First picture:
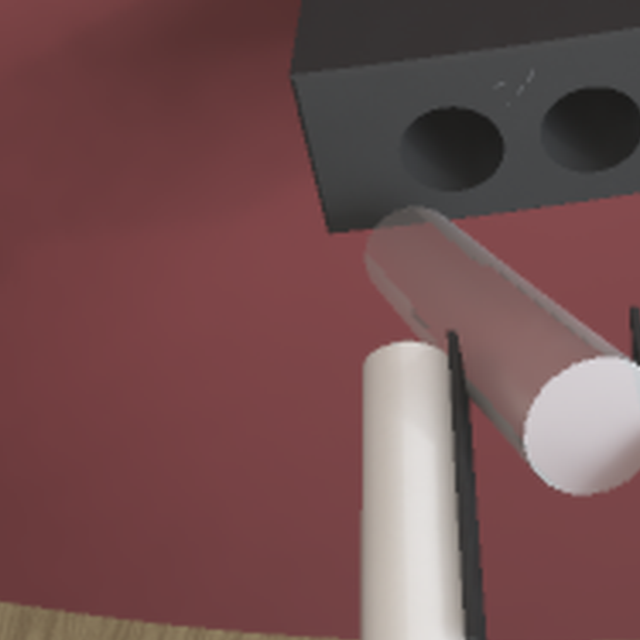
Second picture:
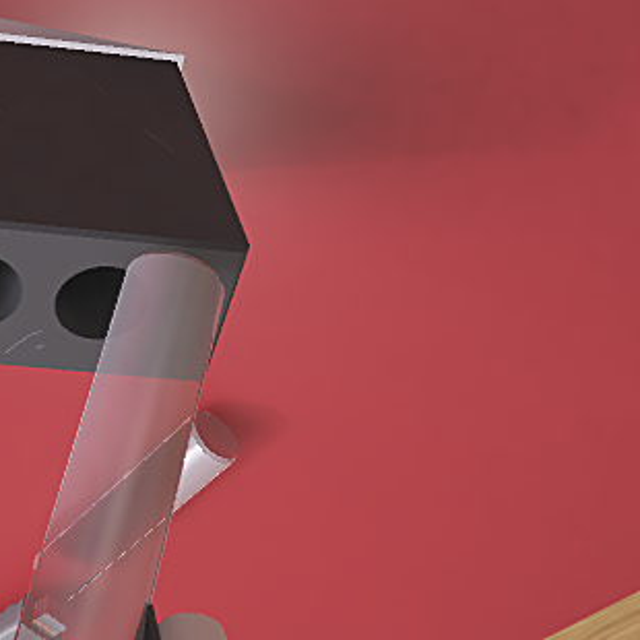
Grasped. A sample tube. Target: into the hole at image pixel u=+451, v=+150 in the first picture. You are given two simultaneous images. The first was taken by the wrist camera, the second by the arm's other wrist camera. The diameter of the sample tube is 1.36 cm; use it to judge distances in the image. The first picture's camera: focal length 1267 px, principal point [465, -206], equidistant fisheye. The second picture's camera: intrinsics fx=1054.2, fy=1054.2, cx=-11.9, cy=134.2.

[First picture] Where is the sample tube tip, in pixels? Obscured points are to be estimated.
[411, 253]
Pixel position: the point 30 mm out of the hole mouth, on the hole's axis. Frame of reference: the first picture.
[459, 294]
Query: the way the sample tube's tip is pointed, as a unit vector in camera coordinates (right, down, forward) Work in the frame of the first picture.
[-0.29, 0.10, 0.95]
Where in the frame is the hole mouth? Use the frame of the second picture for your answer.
[101, 303]
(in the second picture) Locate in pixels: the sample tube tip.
[176, 277]
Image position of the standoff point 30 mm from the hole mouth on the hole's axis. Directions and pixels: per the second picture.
[131, 460]
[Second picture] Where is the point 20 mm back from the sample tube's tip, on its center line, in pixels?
[142, 404]
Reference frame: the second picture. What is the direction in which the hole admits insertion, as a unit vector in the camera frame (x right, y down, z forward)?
[-0.03, -0.52, 0.85]
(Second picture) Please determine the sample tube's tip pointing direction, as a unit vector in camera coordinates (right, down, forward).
[0.33, -0.74, 0.59]
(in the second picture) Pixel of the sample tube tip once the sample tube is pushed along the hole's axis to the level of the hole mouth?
[168, 246]
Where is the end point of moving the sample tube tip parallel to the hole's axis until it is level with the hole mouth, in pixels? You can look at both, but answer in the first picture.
[411, 222]
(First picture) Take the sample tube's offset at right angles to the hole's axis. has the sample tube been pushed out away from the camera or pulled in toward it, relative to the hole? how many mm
pushed out away from the camera, 12.6 mm
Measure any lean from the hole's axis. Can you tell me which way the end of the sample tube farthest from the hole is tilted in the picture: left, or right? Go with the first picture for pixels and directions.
Right
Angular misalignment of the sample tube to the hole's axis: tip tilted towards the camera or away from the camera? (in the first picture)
away
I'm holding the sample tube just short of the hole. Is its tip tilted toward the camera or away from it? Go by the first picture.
Away from the camera.
